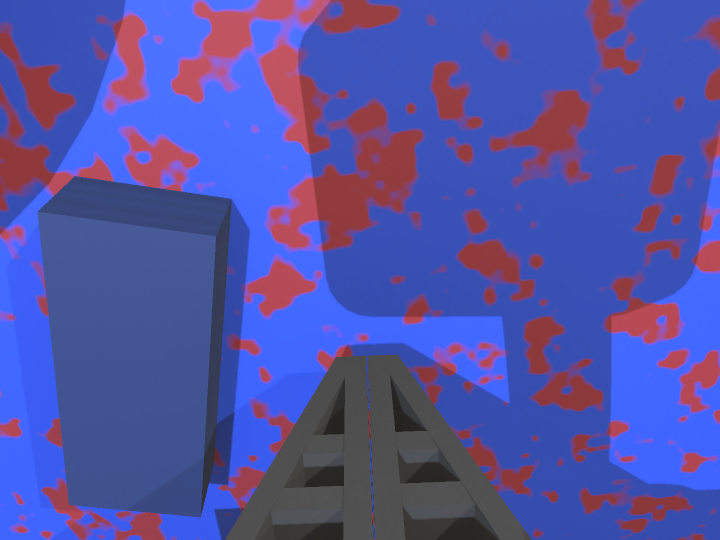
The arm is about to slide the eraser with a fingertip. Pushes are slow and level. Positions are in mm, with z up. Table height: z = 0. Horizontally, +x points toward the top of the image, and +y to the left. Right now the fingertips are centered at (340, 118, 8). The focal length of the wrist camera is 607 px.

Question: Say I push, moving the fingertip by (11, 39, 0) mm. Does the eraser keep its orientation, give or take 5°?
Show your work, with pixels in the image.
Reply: The push goes from (368, 393) to (114, 340).
In the image, it goes mostly left.
The center of mass is at (144, 363). Projected to the push's height, it's at (141, 369).
The push's line passes above the center of mass.
Pushing left, above the center of mass, turns it counterclockwise.
Answer: No

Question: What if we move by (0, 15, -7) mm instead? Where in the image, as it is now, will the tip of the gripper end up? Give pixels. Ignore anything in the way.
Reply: (281, 364)
